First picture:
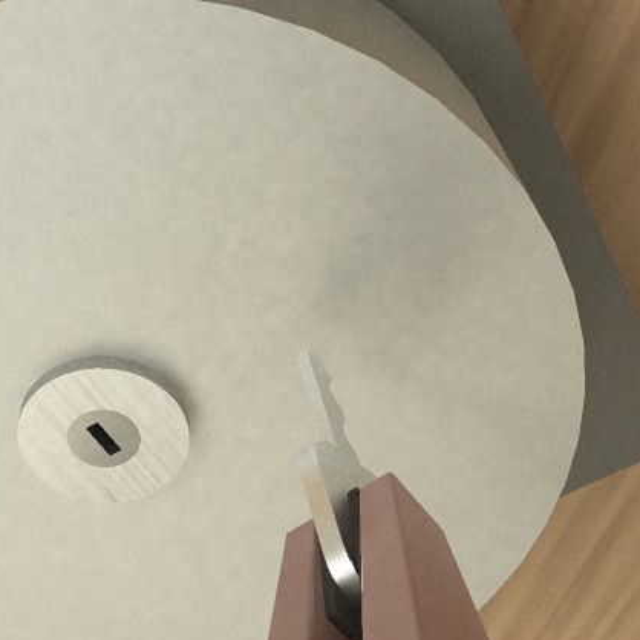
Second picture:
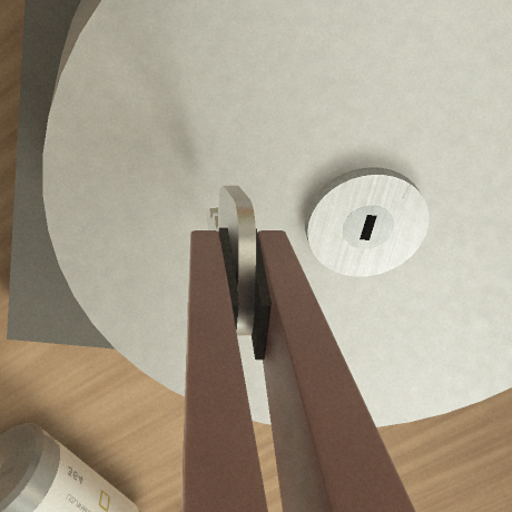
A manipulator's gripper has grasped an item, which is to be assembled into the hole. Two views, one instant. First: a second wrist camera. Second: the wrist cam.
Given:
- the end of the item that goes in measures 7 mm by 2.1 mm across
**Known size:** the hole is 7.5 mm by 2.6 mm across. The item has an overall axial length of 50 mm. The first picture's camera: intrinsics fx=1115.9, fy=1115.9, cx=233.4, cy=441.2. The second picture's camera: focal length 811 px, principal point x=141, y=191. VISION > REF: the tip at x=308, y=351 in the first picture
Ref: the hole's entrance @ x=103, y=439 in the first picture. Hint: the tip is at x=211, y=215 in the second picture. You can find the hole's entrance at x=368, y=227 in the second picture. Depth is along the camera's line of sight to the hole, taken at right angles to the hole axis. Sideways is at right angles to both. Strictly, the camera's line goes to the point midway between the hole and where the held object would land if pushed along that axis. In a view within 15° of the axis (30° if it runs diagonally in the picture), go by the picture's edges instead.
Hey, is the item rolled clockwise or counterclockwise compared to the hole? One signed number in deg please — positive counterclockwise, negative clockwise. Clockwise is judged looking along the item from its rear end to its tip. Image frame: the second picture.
7
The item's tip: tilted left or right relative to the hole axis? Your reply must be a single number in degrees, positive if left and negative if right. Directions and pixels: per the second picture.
8
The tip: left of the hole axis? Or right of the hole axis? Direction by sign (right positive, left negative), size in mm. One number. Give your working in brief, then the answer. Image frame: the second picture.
Tip at x=211, y=215, hole at x=368, y=227
Gap along the axis ≈ 3.9 mm
Pushed straight in, it lands at x=209, y=207
Its miss has a component of 144.5 px left
Scale that way ≈ 4.07 px/mm
Offset = 144.5 / 4.07 = 35.5 mm
Final answer: -35.5
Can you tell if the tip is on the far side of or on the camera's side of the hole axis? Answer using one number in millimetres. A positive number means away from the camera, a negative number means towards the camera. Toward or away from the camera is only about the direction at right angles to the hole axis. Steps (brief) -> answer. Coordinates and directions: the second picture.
The second picture: tip at x=211, y=215, hole at x=368, y=227
The first picture: tip at x=308, y=351, hole at x=103, y=439
Let g be the gap along the axis, d the offset away from the second picture's camera, and s the offset to the right in the second picture
s ≈ -35.5 mm
In the second picture it looks -17.5 mm out along the axis: 0.58 g + 0.8 d + 0.12 s = -17.5
In the first picture it looks -16.9 mm out along the axis: 0.62 g - 0.32 d + 0.72 s = -16.9
Solving: g = 3.9 mm, d = -19.4 mm
Final answer: -19.4
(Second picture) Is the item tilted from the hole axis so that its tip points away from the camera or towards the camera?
Away
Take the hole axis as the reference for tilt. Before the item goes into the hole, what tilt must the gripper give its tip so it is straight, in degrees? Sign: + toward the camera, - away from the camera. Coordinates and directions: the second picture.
+16°
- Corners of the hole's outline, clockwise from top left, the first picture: x=85, y=428, x=97, y=421, x=122, y=449, x=110, y=455
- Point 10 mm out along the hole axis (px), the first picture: x=100, y=475
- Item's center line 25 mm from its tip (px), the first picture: x=348, y=475
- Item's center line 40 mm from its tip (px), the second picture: x=238, y=263
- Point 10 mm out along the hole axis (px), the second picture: x=378, y=249
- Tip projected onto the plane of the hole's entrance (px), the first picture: x=306, y=338
